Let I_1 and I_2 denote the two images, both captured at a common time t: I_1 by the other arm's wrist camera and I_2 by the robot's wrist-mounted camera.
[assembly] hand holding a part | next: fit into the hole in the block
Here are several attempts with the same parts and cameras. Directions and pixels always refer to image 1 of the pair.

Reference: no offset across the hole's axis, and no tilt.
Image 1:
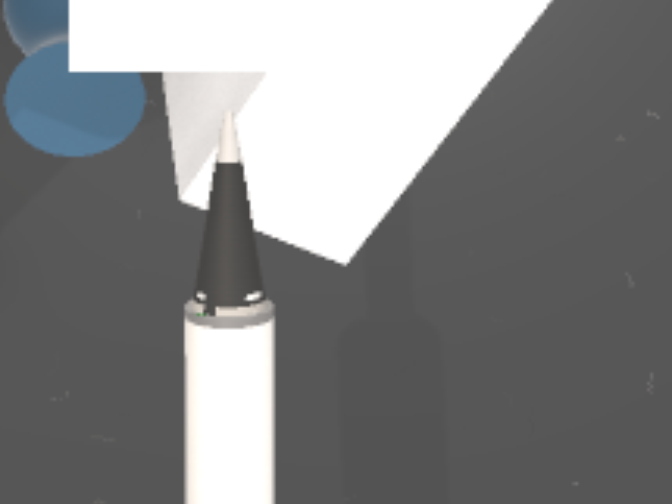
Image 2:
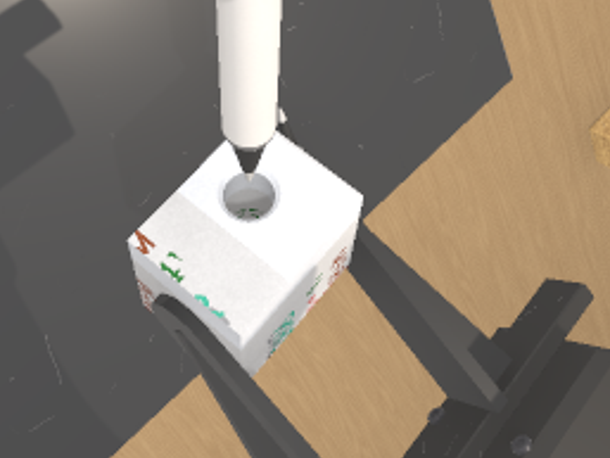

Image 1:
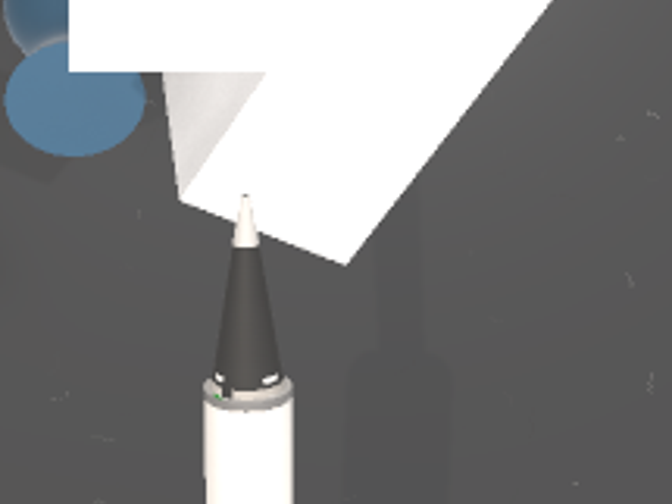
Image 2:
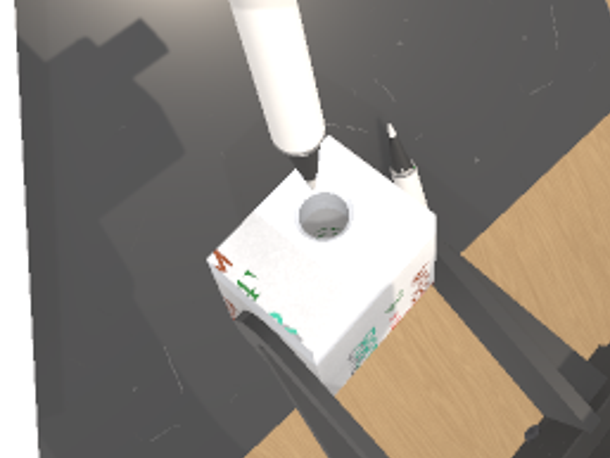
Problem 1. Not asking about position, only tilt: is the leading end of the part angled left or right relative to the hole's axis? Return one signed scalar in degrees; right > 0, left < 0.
-0.6
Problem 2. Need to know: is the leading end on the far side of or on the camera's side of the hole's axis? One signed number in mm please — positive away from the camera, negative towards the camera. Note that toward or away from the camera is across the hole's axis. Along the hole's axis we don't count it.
-1
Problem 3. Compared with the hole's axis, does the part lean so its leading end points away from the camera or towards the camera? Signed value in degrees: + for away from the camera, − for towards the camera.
-2.4
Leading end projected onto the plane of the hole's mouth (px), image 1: [245, 53]
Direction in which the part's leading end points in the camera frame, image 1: [-0.01, -0.99, -0.15]

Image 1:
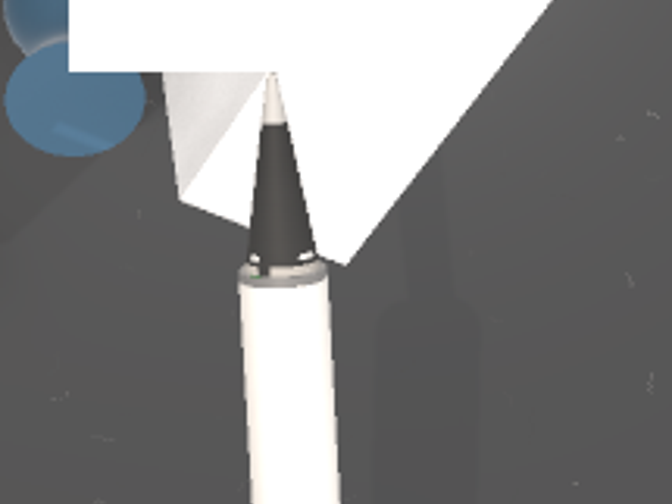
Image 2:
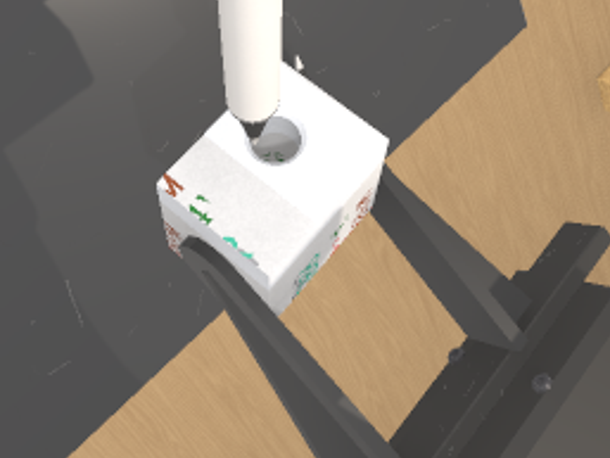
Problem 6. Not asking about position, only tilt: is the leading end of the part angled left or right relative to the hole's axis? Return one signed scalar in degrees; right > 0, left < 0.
-3.2
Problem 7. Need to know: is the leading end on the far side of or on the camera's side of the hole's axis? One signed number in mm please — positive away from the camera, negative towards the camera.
+2
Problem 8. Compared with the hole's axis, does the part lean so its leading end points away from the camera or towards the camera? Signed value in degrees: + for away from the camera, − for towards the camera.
+2.2
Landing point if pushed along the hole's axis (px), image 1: [271, 51]
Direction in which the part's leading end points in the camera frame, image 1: [-0.06, -1.00, -0.07]

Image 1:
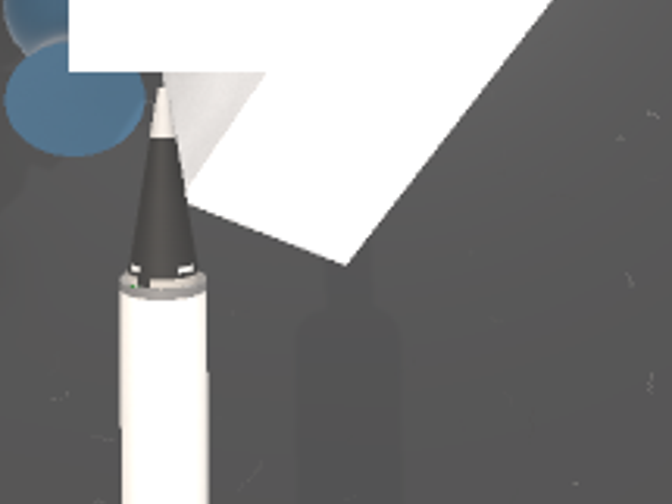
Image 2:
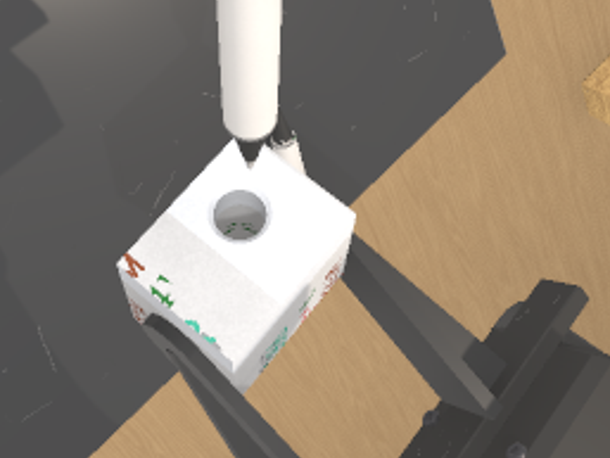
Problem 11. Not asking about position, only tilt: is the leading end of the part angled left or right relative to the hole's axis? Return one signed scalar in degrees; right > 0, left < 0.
+0.3
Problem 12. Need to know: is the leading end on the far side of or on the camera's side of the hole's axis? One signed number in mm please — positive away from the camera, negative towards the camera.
+4
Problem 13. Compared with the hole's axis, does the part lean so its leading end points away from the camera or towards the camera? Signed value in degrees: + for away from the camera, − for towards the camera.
-0.6
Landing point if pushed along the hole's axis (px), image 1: [162, 49]
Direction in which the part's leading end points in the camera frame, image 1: [0.01, -0.99, -0.12]

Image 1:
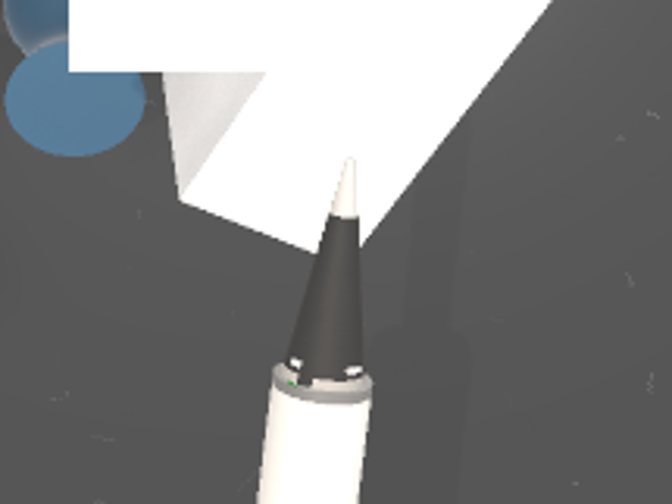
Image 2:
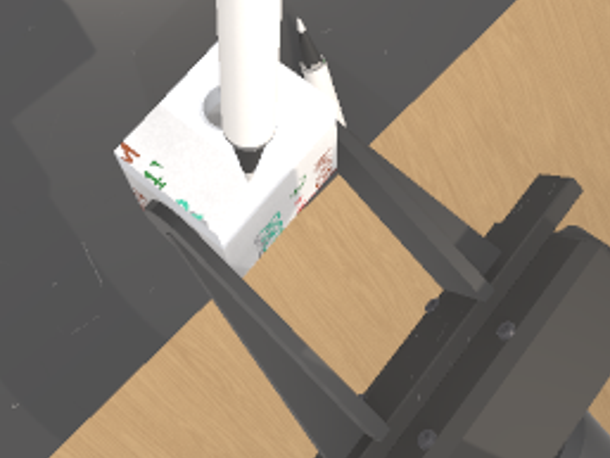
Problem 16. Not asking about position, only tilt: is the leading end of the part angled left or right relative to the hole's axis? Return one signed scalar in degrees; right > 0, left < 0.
+6.8
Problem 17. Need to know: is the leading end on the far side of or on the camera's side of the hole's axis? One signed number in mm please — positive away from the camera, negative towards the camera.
-19
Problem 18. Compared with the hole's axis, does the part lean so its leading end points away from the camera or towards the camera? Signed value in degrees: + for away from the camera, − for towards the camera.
+0.5
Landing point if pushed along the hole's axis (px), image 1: [351, 71]
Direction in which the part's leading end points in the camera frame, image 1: [0.12, -0.99, -0.10]

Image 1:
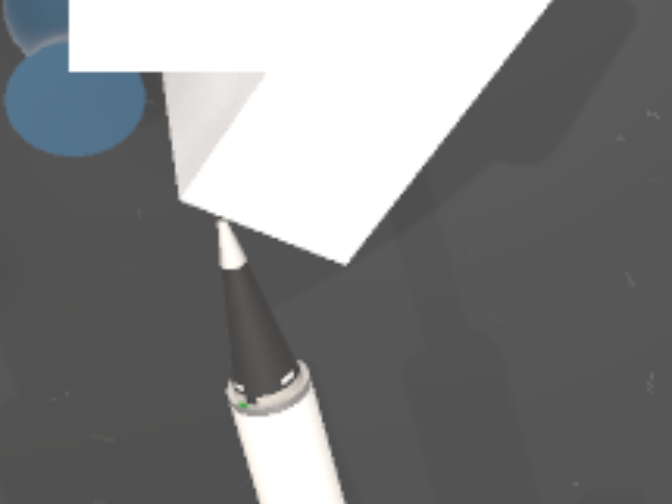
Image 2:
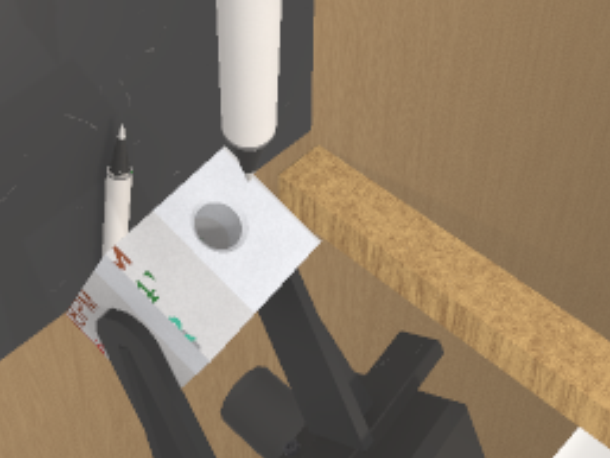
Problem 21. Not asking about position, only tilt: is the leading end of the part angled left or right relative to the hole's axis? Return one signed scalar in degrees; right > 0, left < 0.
-14.1
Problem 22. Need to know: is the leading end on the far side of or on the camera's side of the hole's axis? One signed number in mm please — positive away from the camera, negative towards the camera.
+1
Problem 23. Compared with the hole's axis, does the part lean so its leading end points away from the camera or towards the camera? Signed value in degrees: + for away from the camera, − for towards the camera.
-14.9
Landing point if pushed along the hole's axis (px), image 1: [221, 51]
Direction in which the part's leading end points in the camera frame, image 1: [-0.24, -0.90, -0.36]
